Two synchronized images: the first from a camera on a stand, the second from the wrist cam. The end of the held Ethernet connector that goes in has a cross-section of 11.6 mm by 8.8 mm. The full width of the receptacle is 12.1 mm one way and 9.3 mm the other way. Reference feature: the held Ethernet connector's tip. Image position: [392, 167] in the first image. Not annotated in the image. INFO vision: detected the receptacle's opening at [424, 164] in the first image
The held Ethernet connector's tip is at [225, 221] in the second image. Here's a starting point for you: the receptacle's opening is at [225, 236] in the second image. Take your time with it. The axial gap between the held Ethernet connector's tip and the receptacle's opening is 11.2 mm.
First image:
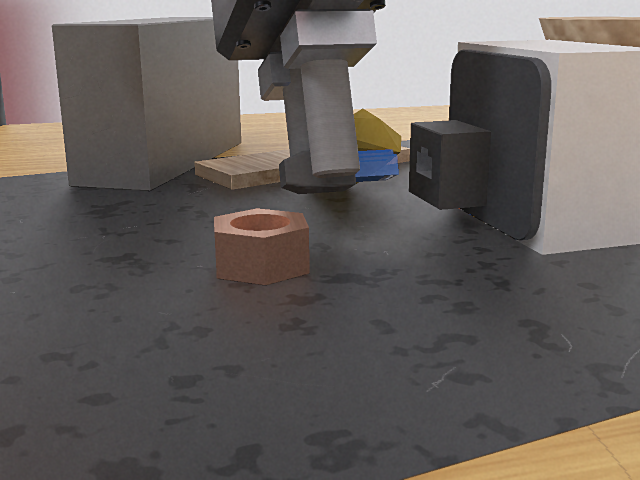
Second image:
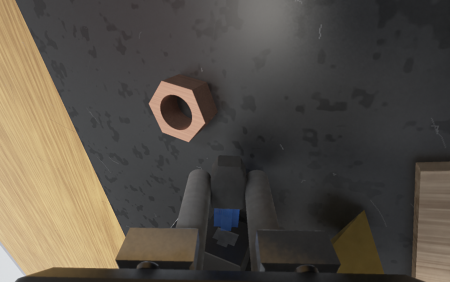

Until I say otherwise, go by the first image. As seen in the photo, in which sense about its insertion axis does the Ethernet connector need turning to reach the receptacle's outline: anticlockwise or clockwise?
clockwise

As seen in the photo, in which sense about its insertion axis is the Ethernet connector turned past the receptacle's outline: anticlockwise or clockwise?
anticlockwise

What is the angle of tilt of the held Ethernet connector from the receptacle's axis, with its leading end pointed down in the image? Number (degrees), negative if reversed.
0.5

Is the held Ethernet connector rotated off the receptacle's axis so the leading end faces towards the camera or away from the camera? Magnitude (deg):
Towards, 2.1 deg

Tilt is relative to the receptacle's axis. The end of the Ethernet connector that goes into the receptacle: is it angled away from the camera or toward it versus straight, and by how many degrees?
Toward the camera, 2.1°
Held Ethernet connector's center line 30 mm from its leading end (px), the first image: [303, 172]
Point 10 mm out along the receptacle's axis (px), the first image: [396, 166]
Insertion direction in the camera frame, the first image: [0.96, -0.09, 0.27]
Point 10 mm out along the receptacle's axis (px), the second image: [225, 223]
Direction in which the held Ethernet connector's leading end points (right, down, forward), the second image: [-0.04, 0.86, 0.51]
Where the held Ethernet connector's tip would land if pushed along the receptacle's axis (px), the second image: [225, 236]
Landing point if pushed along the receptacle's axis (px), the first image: [424, 165]
